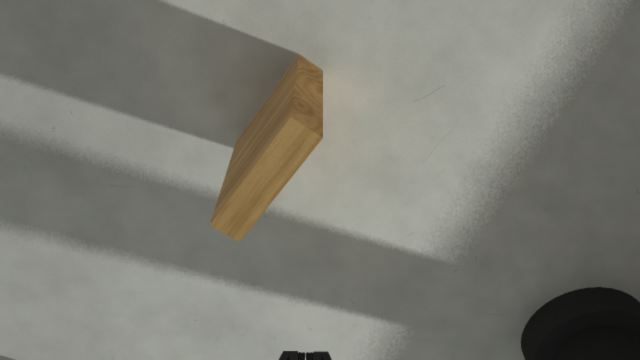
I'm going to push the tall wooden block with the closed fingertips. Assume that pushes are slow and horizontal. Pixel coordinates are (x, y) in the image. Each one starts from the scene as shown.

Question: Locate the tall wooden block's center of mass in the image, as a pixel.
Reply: [271, 140]

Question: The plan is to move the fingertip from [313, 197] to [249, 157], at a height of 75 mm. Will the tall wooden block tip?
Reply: Yes

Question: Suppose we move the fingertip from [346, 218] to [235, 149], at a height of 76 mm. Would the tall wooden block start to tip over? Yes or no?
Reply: Yes
